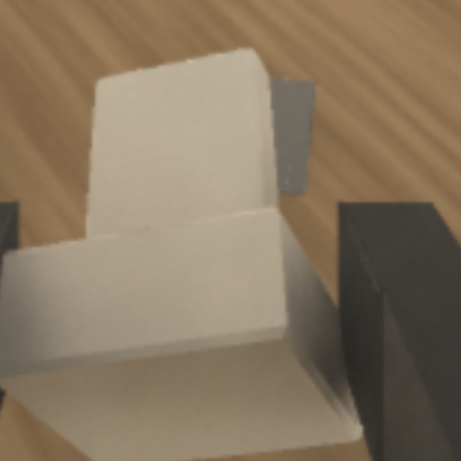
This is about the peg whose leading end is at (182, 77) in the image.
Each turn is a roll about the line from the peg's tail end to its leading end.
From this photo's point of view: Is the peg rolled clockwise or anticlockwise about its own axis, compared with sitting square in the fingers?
Anticlockwise
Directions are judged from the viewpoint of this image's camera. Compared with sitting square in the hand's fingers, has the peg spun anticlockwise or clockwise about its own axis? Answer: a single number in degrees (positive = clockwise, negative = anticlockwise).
-19.6
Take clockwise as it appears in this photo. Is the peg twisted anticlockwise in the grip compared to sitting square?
Yes
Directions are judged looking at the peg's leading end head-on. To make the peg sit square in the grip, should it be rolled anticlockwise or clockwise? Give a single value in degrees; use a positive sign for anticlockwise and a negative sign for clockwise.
19.6
